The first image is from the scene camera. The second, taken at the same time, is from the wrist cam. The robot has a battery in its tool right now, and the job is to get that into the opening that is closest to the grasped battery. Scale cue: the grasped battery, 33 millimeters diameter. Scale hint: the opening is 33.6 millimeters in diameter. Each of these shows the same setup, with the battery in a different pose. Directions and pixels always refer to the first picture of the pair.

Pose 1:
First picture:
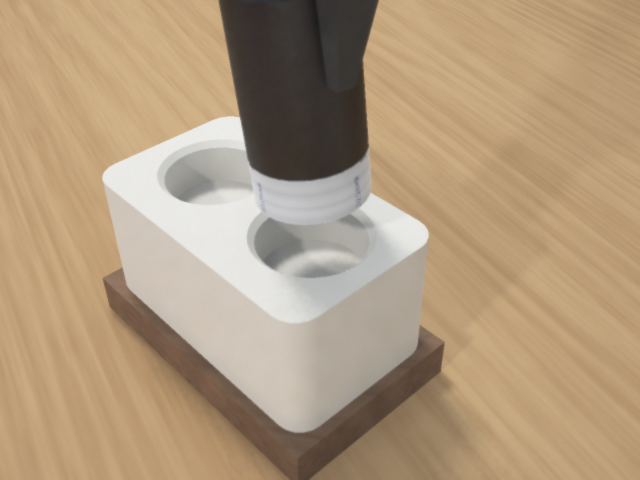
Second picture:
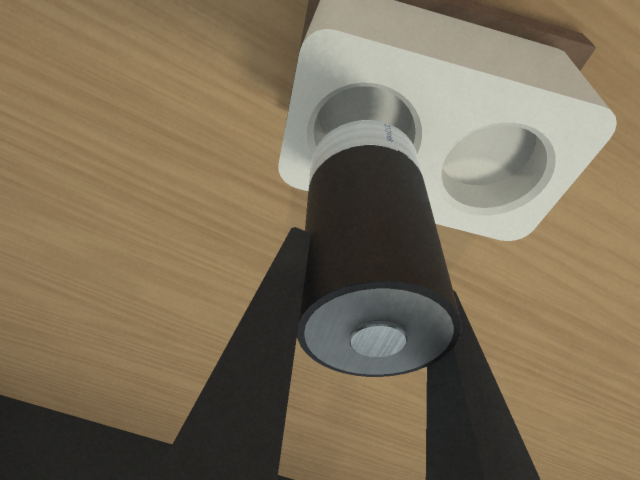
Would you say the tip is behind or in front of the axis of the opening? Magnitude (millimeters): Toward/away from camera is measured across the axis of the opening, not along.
Behind, 2 mm

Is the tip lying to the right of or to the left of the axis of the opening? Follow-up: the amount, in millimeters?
Right, 1 mm

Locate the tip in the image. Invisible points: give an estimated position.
(313, 190)

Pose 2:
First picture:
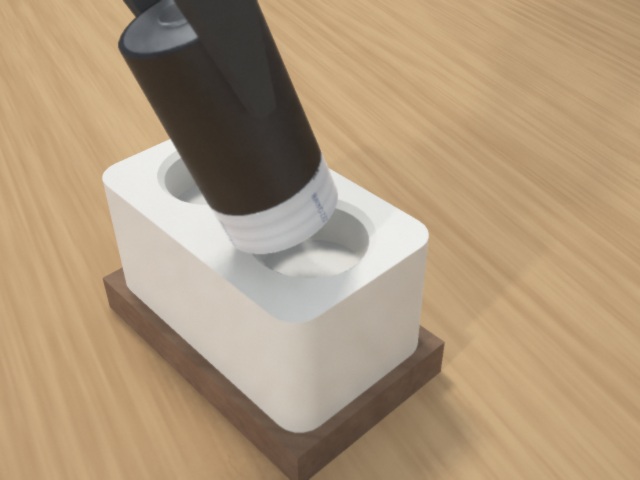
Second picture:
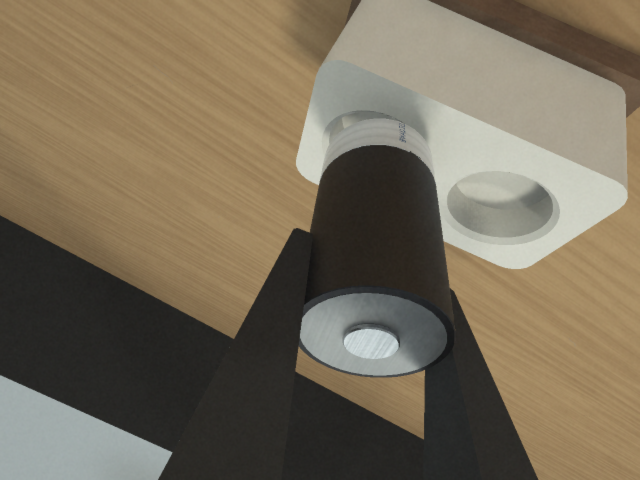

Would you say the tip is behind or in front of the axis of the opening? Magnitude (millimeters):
In front, 4 mm

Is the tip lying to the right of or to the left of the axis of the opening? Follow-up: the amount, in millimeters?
Left, 8 mm

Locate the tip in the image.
(281, 211)

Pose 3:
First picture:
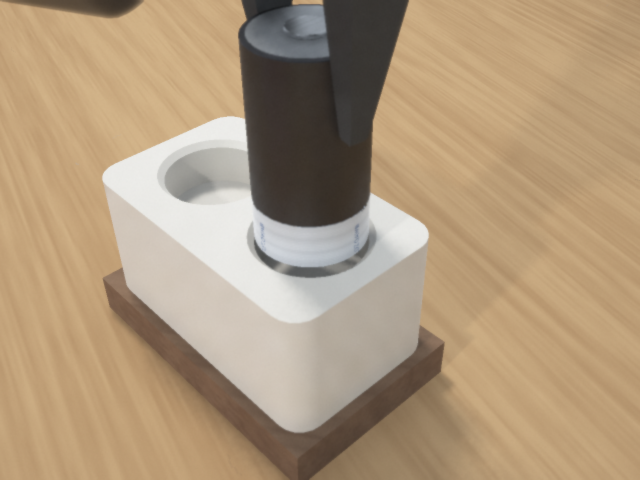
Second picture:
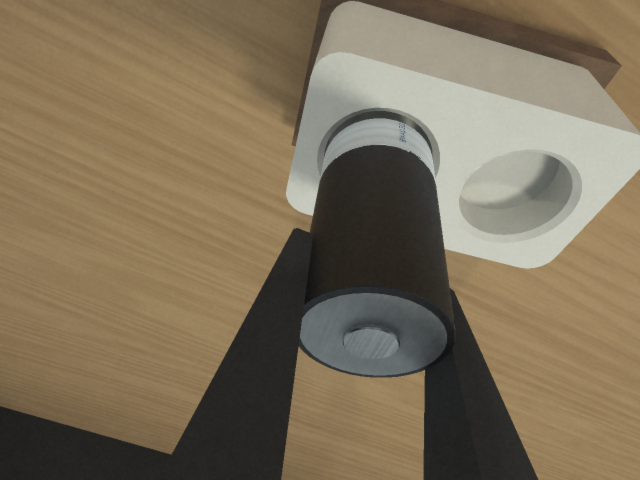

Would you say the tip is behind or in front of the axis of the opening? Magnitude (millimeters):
0 mm

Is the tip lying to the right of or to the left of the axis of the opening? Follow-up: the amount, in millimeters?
0 mm

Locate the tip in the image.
(311, 230)

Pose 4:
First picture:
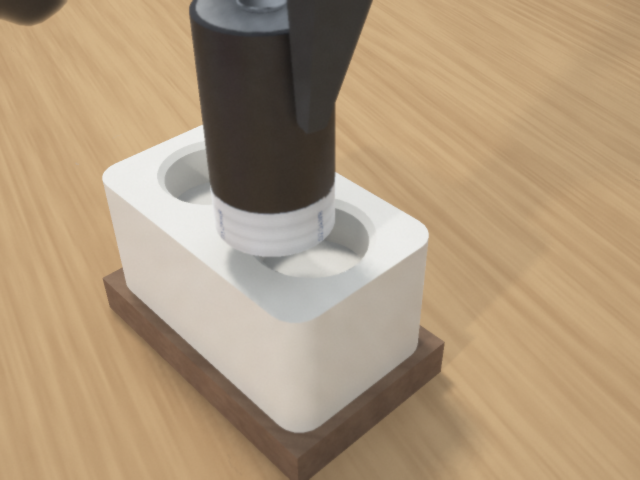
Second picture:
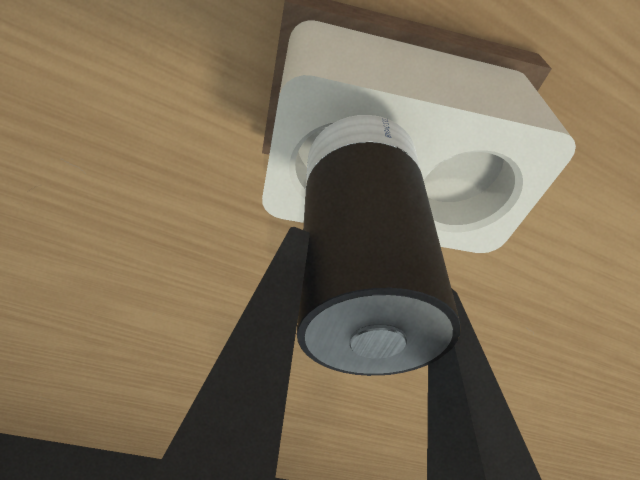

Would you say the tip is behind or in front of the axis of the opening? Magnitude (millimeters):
In front, 6 mm

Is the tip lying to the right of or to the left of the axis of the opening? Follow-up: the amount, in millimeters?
Left, 10 mm

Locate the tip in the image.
(275, 218)

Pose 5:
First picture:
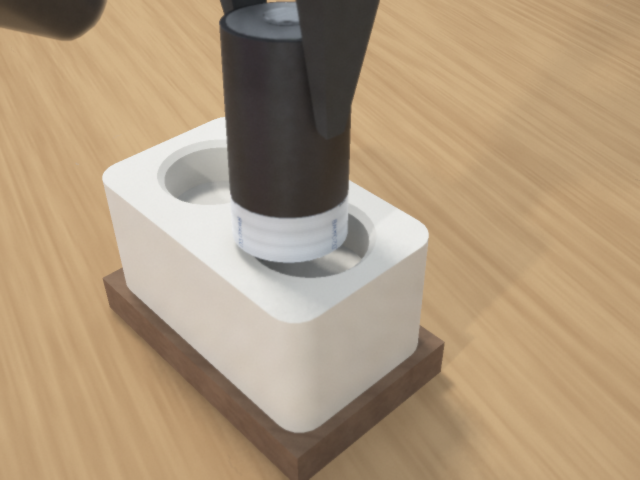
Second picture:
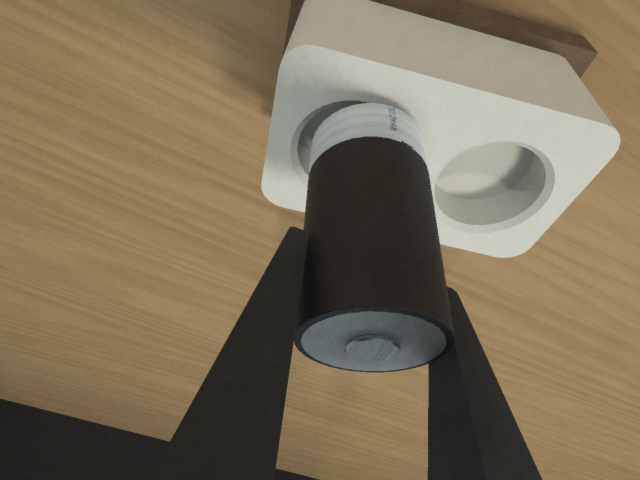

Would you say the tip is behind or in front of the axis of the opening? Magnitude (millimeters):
In front, 1 mm

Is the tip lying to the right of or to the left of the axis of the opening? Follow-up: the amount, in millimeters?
Left, 6 mm

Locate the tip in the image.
(290, 230)
